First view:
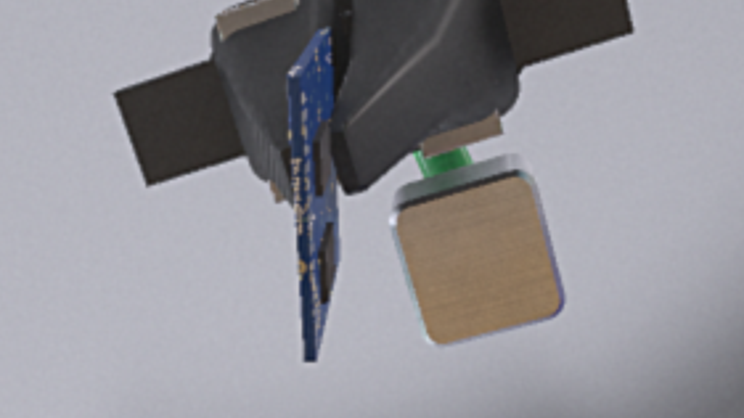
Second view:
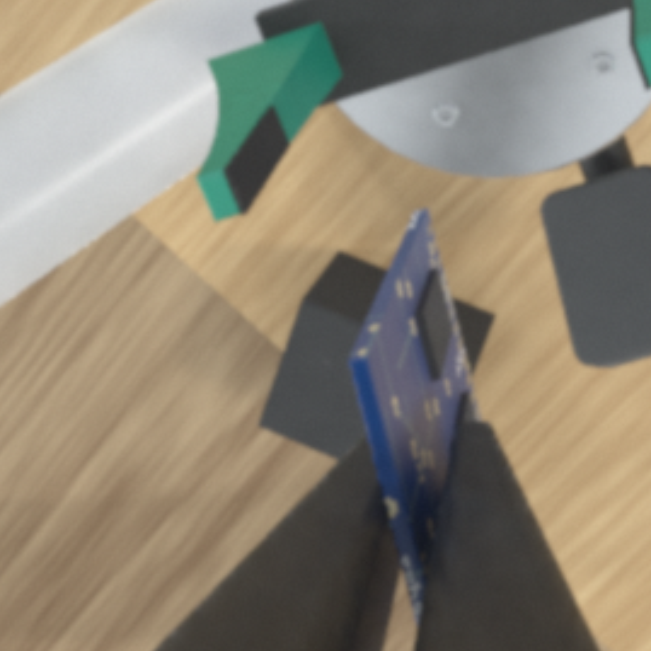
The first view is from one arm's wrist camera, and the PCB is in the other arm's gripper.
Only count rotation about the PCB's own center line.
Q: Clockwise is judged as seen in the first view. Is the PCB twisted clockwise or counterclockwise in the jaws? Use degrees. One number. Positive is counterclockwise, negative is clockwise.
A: -14
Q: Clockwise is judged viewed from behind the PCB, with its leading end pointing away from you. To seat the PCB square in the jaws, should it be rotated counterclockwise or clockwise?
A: Clockwise
